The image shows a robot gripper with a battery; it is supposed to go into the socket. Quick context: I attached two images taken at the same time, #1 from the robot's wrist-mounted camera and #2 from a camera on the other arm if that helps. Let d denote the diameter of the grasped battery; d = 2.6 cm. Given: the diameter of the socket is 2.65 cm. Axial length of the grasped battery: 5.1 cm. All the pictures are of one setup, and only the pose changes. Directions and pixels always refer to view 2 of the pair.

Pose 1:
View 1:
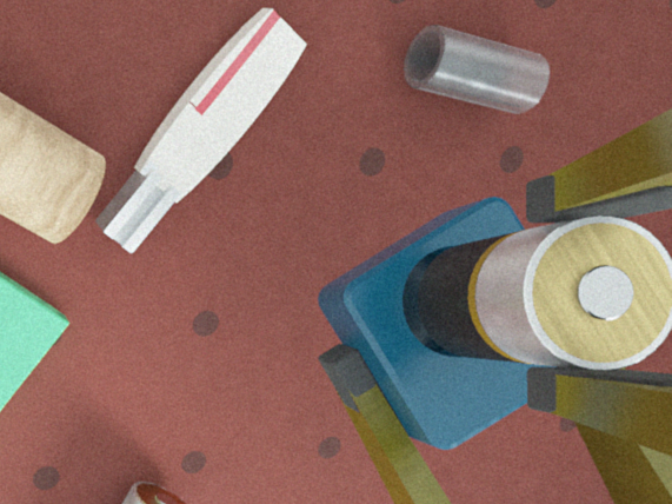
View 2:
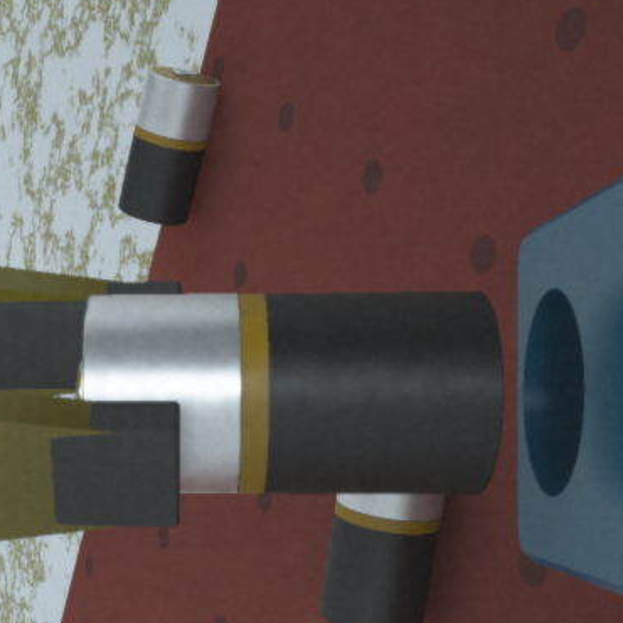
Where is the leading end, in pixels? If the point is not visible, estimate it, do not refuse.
[479, 393]
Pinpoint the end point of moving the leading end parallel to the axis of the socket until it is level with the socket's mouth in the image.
[551, 392]
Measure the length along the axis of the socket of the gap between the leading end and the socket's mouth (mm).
8.8

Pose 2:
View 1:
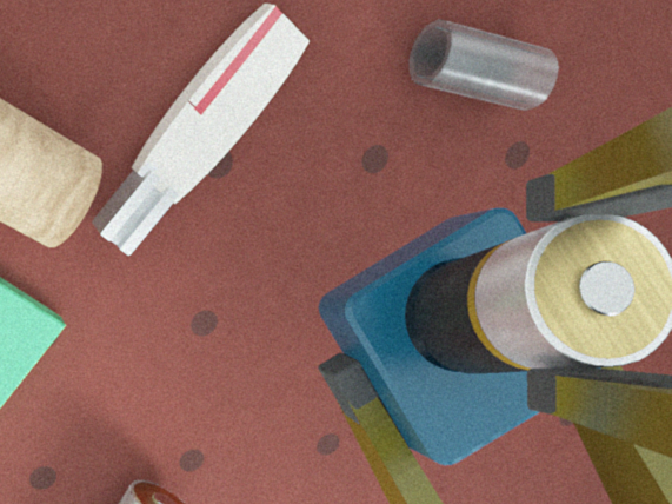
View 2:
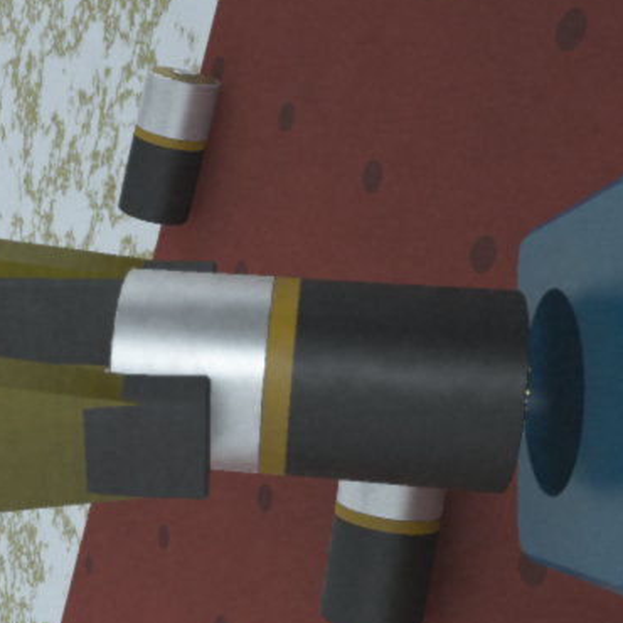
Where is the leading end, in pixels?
[511, 392]
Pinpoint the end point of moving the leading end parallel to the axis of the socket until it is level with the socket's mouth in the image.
[551, 392]
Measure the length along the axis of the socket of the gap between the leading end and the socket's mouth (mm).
4.9
